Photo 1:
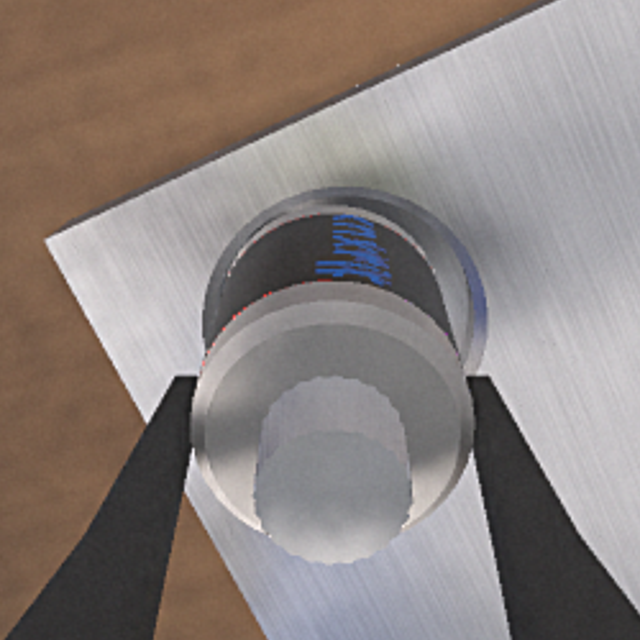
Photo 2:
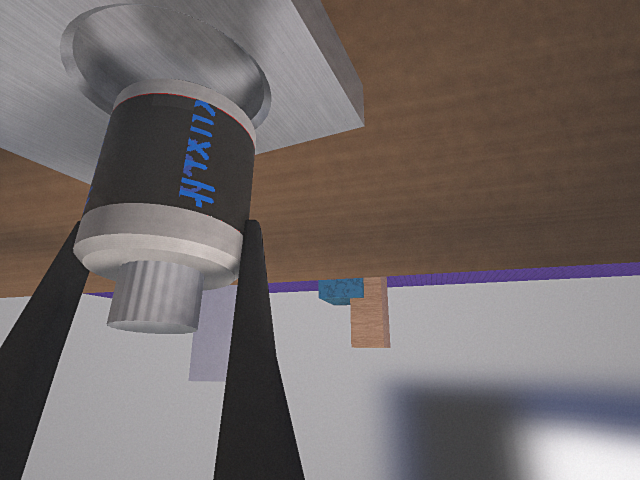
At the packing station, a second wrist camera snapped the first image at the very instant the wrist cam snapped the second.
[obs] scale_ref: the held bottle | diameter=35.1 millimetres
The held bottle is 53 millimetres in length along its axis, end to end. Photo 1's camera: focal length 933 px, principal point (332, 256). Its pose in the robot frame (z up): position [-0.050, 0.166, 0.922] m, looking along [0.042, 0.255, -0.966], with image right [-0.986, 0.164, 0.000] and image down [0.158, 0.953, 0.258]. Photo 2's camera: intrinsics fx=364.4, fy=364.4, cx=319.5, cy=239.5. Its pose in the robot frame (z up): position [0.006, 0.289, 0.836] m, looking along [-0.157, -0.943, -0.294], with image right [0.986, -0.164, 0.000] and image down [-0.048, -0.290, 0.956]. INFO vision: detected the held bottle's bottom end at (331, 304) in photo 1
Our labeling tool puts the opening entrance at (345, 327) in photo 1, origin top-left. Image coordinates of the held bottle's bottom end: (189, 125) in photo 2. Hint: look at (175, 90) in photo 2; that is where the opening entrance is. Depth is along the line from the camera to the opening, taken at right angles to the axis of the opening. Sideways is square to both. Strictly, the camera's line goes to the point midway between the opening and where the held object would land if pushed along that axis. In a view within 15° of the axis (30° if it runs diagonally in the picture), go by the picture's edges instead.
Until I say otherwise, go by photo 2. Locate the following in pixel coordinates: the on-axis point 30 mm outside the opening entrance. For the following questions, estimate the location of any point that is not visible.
(160, 199)
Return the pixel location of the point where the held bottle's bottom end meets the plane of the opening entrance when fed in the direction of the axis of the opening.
(192, 105)
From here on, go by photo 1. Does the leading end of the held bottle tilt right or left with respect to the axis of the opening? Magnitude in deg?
0°
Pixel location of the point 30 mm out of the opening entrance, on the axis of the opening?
(347, 398)
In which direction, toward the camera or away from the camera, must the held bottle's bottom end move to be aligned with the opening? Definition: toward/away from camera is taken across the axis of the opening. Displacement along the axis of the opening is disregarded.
away
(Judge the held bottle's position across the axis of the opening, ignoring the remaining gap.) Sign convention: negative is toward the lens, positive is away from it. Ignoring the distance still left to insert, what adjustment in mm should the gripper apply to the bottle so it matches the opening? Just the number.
6.0
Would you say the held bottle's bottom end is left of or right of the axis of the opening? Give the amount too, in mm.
left, 2.2 mm
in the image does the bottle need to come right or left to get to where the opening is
right
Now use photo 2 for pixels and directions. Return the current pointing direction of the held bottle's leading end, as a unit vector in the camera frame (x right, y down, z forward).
[0.00, -0.92, 0.38]
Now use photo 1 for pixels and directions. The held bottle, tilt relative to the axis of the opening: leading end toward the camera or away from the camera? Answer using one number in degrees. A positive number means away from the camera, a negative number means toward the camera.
-5
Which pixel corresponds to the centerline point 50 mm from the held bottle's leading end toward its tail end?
(332, 481)
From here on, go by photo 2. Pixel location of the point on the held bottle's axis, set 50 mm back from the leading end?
(156, 312)
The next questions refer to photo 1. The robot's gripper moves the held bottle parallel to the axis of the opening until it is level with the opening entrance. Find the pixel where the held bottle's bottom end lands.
(331, 293)
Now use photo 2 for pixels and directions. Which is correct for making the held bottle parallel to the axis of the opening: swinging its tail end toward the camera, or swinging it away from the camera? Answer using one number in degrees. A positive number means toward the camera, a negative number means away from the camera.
-5
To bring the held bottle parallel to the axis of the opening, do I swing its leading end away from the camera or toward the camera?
toward
